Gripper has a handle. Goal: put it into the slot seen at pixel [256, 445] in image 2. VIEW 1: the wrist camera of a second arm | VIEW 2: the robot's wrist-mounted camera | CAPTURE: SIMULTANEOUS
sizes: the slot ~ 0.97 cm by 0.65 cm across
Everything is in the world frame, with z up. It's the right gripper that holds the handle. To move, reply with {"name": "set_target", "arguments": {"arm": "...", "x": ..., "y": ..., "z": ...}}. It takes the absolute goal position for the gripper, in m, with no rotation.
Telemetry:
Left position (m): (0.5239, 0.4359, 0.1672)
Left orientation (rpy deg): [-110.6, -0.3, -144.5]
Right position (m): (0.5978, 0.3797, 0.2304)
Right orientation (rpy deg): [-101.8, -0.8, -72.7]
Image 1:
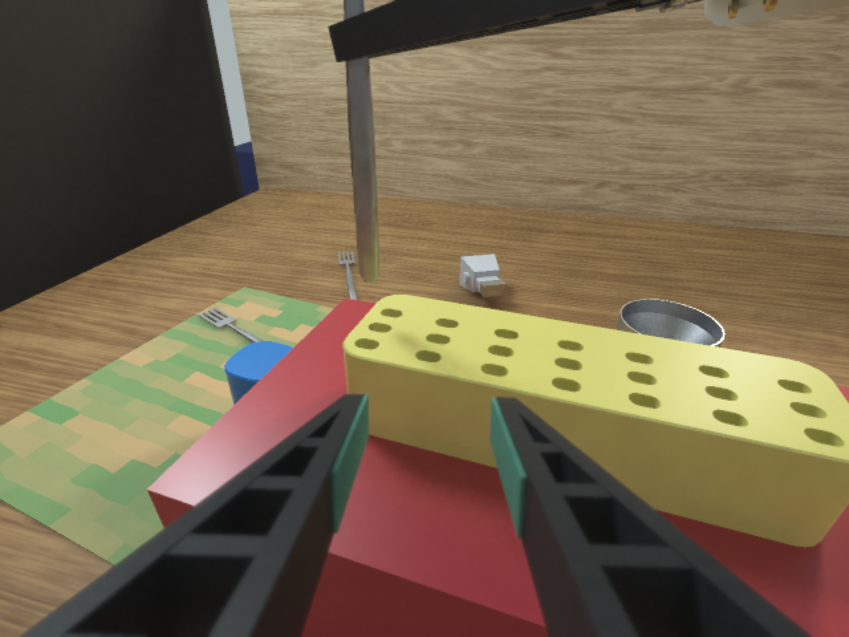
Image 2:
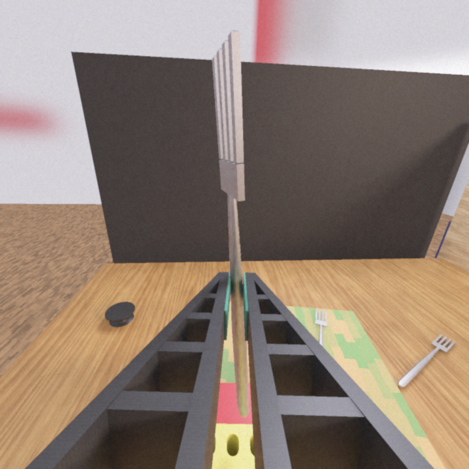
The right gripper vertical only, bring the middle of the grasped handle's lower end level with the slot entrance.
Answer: {"name": "set_target", "arguments": {"arm": "right", "x": 0.5978, "y": 0.3797, "z": 0.2129}}
